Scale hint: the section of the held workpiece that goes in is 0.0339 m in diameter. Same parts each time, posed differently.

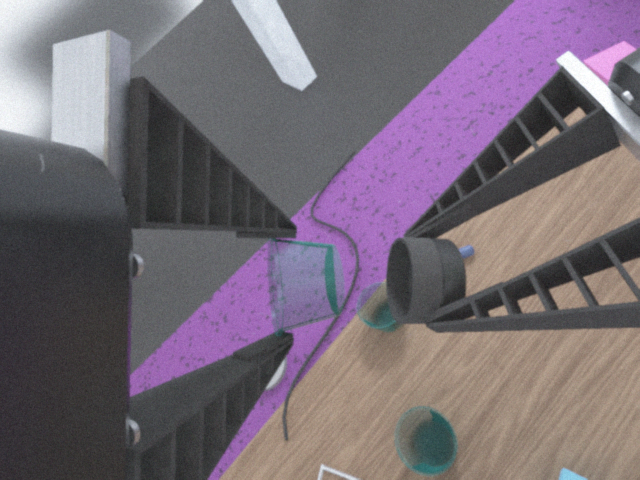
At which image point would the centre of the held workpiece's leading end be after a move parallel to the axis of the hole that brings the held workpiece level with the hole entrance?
(396, 280)
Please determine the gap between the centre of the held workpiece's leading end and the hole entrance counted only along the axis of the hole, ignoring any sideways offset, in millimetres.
31

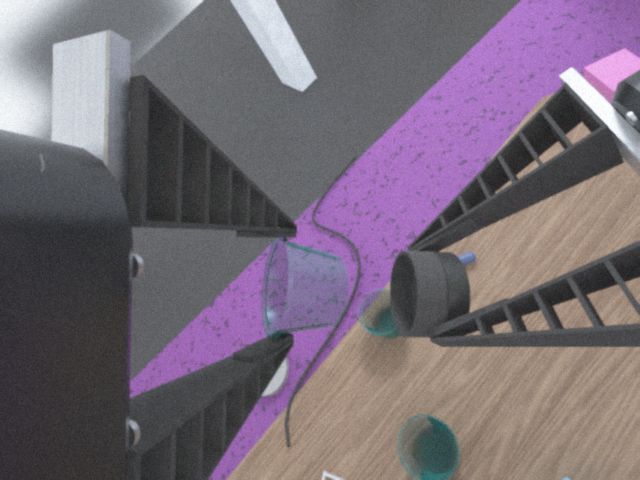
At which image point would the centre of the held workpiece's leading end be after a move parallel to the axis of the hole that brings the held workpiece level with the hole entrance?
(399, 291)
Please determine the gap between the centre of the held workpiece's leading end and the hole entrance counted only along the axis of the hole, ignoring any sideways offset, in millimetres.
33

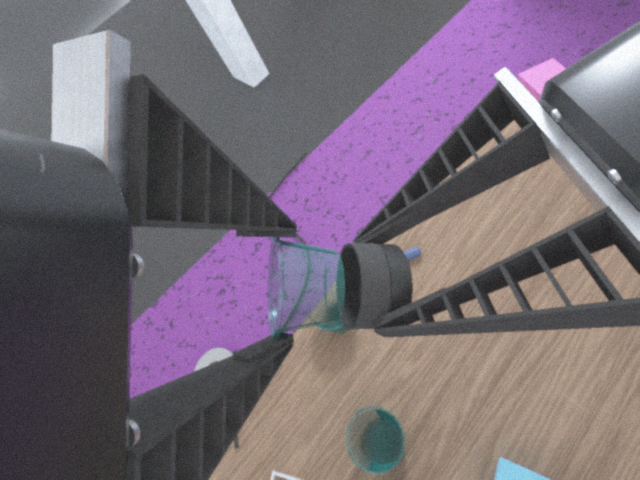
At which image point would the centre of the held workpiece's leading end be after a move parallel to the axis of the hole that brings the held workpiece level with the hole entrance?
(347, 285)
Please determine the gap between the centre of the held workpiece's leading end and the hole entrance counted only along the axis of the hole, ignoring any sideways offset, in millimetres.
7

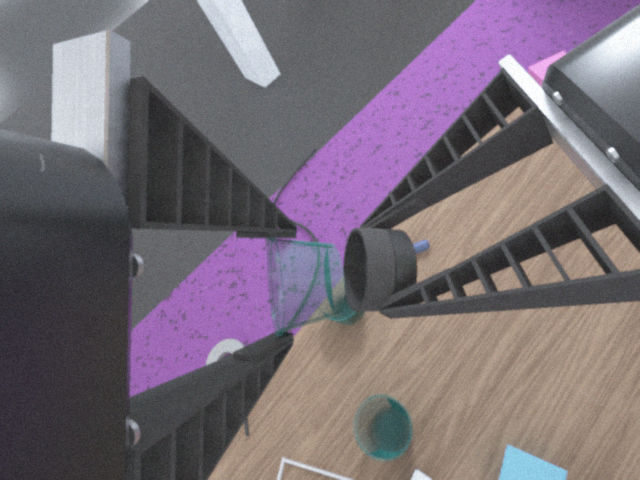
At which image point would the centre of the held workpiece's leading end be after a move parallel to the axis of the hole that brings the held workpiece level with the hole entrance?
(356, 279)
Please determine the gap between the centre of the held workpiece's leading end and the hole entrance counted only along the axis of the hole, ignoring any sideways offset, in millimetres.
11

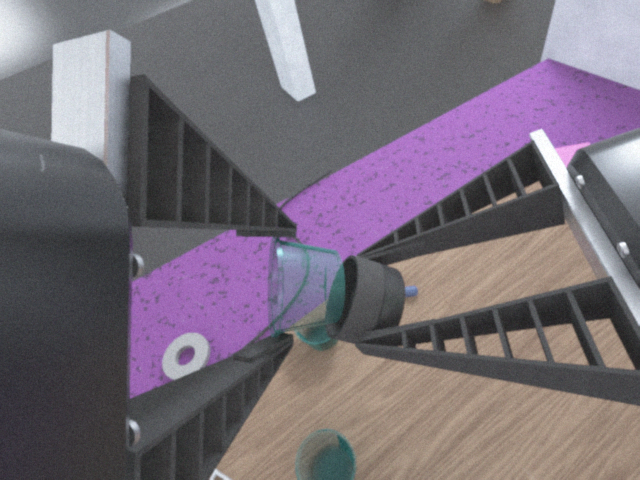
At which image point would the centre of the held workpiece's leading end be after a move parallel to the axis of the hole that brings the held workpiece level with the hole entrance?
(343, 288)
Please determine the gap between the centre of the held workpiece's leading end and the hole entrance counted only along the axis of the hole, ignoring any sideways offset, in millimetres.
5

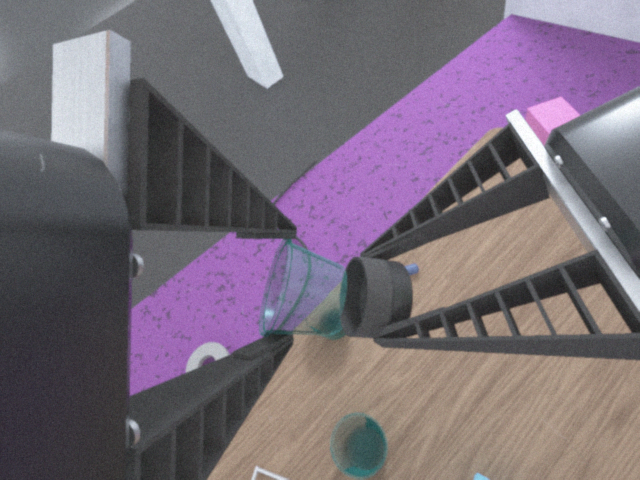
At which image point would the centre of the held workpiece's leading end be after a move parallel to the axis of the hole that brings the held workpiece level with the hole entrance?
(358, 301)
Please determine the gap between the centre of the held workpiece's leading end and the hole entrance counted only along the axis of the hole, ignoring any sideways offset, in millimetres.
13

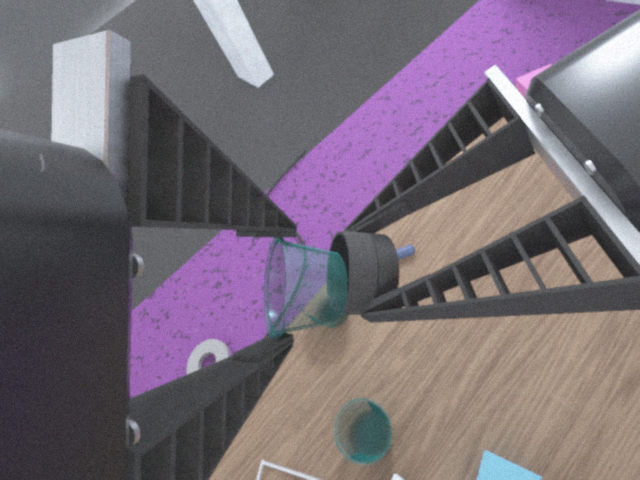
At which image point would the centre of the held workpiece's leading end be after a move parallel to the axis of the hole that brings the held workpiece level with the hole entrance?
(338, 287)
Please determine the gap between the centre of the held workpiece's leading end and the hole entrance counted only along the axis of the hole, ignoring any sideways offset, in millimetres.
3

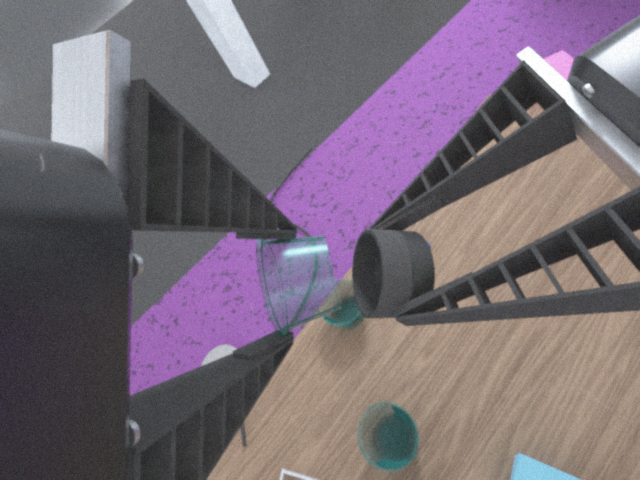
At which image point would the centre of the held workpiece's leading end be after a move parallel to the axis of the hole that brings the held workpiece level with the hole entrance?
(364, 271)
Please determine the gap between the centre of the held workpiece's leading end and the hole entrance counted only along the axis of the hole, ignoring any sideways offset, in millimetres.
15
